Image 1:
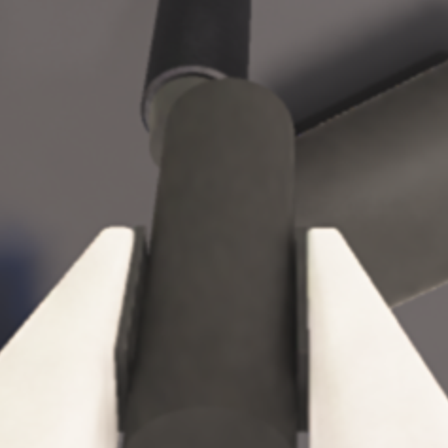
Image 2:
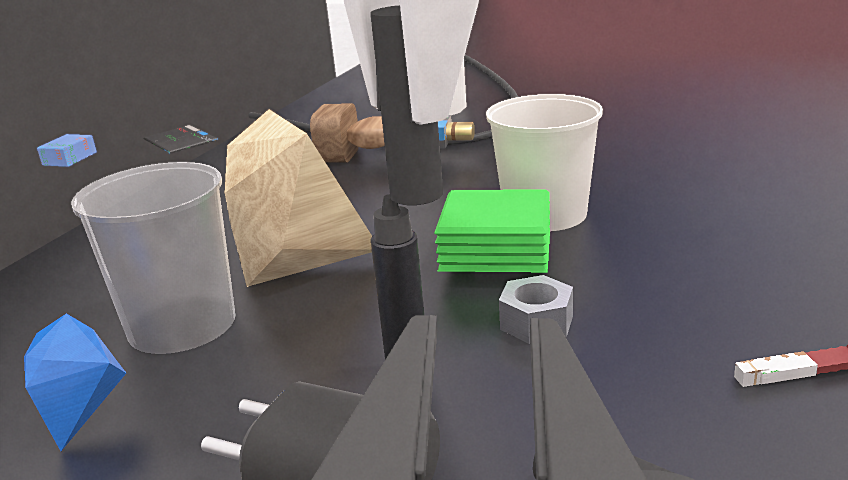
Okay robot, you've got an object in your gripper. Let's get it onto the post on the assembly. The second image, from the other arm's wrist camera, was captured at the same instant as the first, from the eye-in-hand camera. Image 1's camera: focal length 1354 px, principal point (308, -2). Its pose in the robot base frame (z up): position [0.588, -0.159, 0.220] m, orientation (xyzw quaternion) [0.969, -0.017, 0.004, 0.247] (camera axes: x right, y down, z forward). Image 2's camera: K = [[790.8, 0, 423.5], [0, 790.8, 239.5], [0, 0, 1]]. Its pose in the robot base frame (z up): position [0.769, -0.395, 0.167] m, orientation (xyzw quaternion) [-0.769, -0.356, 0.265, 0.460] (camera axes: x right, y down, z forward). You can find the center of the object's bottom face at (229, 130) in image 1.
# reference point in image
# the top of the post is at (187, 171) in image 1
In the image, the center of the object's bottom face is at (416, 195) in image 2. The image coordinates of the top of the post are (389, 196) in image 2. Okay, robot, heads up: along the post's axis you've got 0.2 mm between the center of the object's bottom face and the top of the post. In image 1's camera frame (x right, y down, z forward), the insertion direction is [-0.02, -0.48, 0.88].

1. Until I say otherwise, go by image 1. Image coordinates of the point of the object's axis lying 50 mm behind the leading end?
(212, 410)
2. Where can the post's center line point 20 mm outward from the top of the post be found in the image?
(177, 268)
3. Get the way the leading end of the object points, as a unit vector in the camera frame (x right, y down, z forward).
[-0.02, -0.48, 0.88]
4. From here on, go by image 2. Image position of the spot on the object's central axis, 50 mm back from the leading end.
(402, 37)
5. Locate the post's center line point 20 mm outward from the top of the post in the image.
(382, 137)
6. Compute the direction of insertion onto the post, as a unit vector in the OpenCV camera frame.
[0.08, 0.90, 0.44]
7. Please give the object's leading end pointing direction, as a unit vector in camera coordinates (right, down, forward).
[0.08, 0.90, 0.44]
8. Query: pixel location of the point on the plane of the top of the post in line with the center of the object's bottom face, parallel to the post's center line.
(416, 195)
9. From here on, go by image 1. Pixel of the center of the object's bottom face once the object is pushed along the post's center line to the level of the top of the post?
(229, 130)
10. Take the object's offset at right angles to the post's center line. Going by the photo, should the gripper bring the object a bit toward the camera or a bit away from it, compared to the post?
A bit away from the camera, 7.3 mm.
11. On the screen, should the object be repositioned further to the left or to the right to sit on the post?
It should be repositioned further to the left.
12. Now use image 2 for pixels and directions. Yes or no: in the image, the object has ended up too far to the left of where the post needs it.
No
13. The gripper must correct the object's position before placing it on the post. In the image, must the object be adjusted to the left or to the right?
To the left
